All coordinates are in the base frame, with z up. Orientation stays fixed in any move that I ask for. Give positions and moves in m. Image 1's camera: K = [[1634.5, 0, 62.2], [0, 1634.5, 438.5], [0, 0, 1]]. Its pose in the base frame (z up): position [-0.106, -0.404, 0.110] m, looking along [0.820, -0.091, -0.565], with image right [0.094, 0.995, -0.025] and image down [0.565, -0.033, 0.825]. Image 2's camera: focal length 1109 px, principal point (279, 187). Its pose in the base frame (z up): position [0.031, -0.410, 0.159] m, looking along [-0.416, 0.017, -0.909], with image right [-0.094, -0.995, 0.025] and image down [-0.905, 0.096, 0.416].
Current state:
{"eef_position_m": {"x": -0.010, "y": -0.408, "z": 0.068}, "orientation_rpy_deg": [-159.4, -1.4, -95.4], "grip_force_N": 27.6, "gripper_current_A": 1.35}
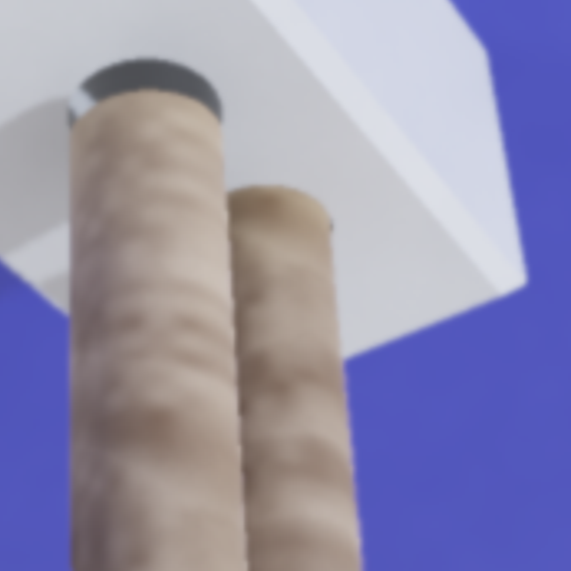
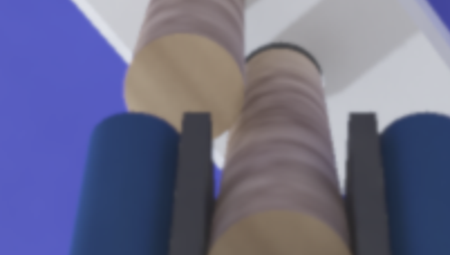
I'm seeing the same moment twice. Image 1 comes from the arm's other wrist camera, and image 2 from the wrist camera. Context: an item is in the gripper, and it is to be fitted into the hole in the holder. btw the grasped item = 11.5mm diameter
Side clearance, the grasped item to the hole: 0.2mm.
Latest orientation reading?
[-159.4, -1.4, -95.4]
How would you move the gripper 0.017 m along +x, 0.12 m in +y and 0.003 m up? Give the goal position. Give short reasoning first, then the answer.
Now at {"x": -0.010, "y": -0.408, "z": 0.068}
Move by {"x": 0.017, "y": 0.120, "z": 0.003}
x: -0.010 + 0.017 = 0.007
y: -0.408 + 0.120 = -0.288
z: 0.068 + 0.003 = 0.071
Answer: {"x": 0.007, "y": -0.288, "z": 0.071}
